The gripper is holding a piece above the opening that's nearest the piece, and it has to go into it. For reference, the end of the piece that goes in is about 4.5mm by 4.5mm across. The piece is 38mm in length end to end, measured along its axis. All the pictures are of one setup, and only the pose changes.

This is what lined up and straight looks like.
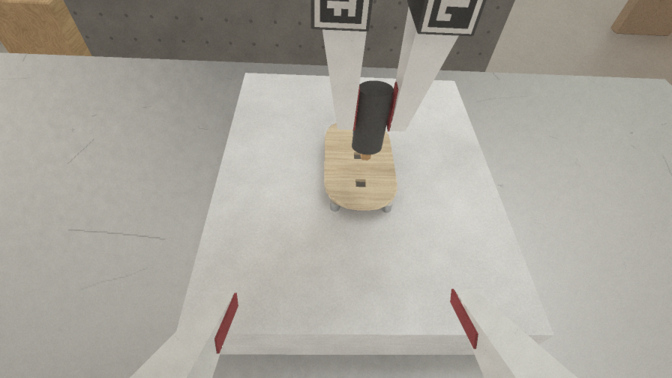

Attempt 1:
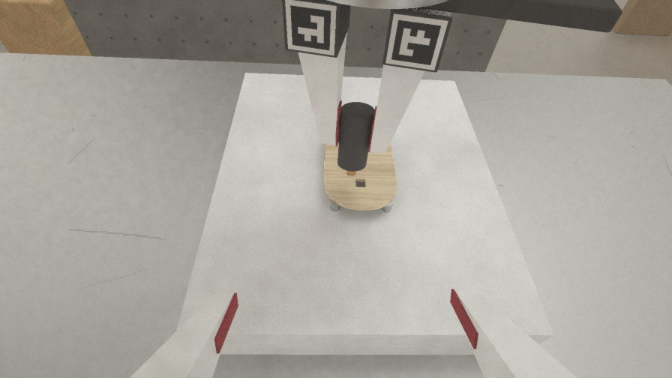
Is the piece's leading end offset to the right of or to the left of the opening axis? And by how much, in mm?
left, 6 mm

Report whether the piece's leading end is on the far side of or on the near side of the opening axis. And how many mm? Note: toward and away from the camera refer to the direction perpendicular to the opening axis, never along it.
near side, 2 mm

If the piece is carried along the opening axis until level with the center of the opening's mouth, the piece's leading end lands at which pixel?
(349, 184)

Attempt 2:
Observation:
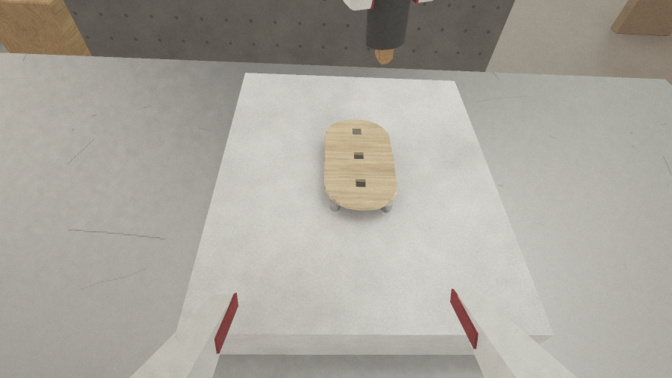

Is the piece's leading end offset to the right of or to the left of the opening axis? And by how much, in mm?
right, 1 mm

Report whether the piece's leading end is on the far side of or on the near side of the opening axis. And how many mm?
near side, 5 mm

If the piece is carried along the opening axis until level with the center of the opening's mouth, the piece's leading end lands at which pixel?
(361, 190)

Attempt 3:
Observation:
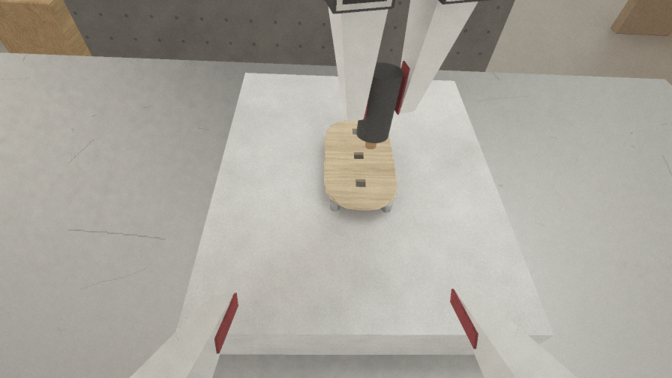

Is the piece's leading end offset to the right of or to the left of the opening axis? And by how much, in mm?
right, 1 mm

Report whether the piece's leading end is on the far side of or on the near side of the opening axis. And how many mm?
near side, 3 mm

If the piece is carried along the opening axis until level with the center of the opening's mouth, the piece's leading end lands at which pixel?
(362, 187)

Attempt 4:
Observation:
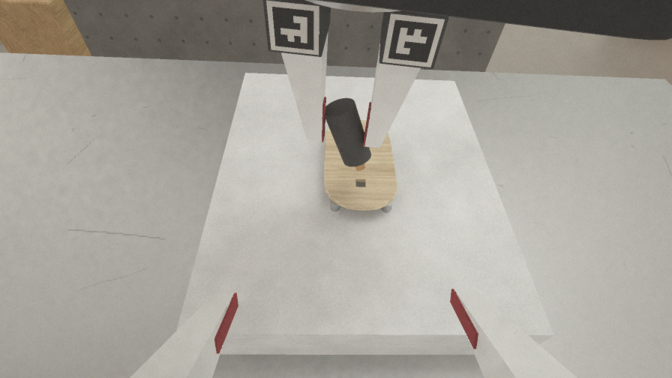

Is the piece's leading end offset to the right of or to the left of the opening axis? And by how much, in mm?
left, 1 mm

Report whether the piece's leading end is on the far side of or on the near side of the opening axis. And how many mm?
far side, 1 mm

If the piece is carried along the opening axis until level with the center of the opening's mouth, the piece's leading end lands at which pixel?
(359, 181)

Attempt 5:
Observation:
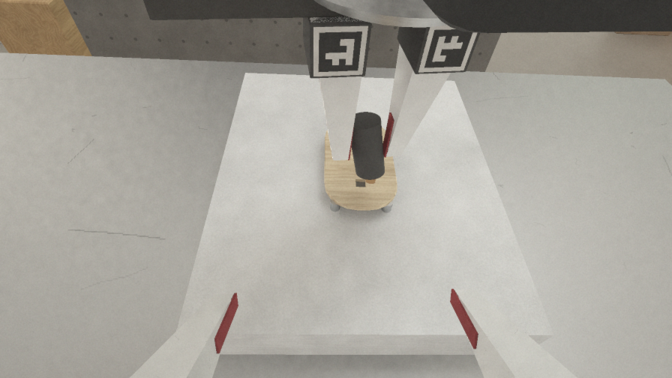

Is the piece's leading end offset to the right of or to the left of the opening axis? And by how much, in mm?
right, 5 mm

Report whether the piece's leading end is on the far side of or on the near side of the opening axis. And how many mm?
near side, 4 mm

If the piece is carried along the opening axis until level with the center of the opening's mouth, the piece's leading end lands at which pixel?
(369, 190)

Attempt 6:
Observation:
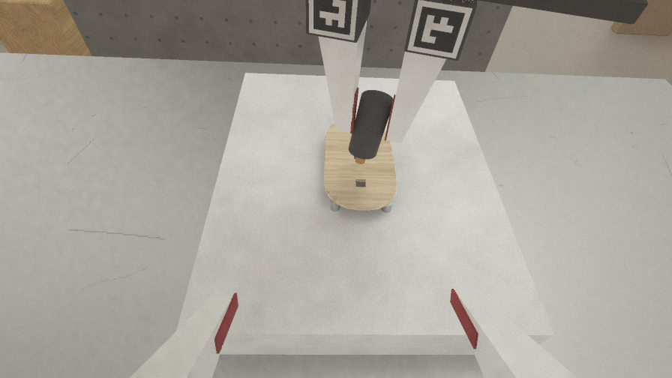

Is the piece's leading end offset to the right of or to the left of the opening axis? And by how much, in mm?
left, 2 mm

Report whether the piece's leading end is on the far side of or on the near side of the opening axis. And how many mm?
far side, 4 mm

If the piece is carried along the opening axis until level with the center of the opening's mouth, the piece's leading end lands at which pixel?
(357, 176)
